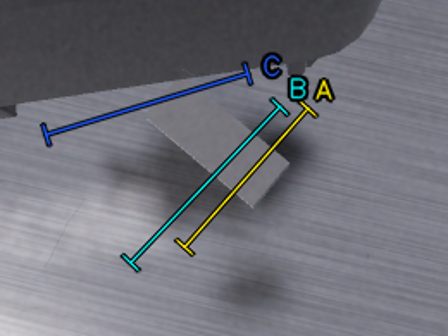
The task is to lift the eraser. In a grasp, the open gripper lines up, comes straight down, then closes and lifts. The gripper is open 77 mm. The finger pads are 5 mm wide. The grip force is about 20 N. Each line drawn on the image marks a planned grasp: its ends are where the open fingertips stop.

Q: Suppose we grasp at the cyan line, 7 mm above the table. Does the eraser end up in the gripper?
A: Yes.
